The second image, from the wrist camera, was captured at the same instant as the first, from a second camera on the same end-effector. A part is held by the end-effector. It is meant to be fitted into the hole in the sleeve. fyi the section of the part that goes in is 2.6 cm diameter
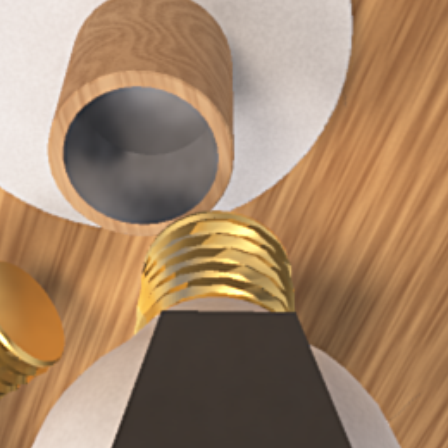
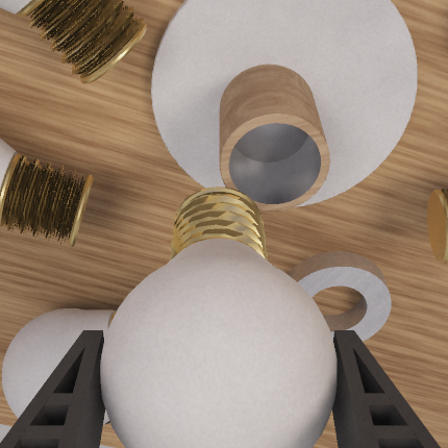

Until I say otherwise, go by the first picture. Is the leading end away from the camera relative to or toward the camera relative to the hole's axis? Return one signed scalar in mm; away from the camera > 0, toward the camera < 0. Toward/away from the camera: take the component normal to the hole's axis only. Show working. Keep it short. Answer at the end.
The first picture: leading end at [216, 270], hole at [140, 158]
The second picture: leading end at [218, 222], hole at [274, 165]
Let g be the gap along the axis, d the offset away from the first picture's camera, and s the offset to the right in the first picture
s ≈ 14.0 mm
In the first picture it looks 17.3 mm out along the axis: 0.48 g + 0.88 d - 0.07 s = 17.3
In the second picture it looks 13.8 mm out along the axis: 0.49 g - 0.2 d + 0.85 s = 13.8
Solving: g = 10.1 mm, d = 15.3 mm
Answer: 15.3

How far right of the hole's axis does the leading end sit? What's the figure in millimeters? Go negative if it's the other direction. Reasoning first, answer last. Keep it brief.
Leading end at [216, 270], hole at [140, 158]
Gap along the axis ≈ 10.1 mm
Pushed straight in, it lands at [216, 239]
Its miss has a component of 80.6 px right
Scale that way ≈ 5.75 px/mm
Offset = 80.6 / 5.75 = 14.0 mm
Answer: 14.0
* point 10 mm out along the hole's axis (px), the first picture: [137, 187]
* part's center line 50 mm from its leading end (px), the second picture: [218, 347]
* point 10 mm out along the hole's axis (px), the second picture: [277, 183]
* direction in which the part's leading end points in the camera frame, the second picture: [0.00, -0.58, 0.82]
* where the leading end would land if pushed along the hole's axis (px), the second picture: [218, 204]

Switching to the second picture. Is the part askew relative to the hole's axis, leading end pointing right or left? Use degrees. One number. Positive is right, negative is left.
0
